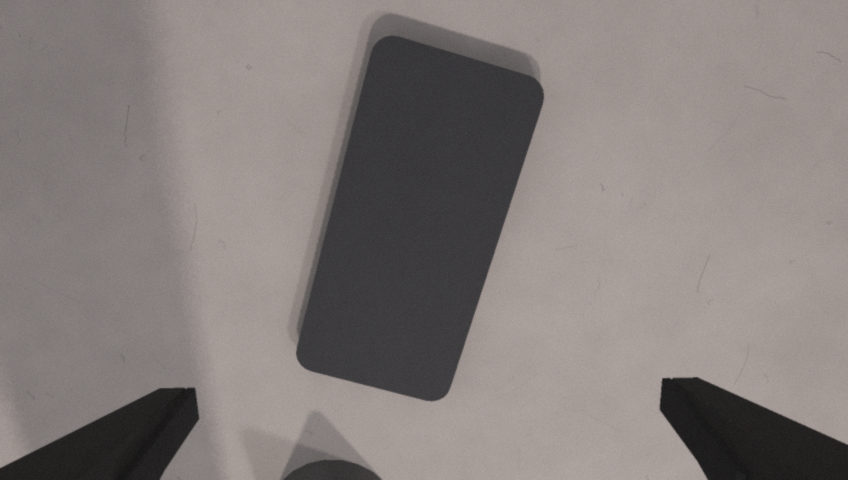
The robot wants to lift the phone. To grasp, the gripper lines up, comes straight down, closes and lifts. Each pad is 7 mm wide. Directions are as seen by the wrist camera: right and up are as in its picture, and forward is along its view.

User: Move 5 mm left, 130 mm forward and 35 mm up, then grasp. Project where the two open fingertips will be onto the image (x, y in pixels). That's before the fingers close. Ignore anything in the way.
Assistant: (303, 233) and (524, 229)

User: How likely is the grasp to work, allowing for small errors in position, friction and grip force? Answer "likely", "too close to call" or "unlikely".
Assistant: too close to call
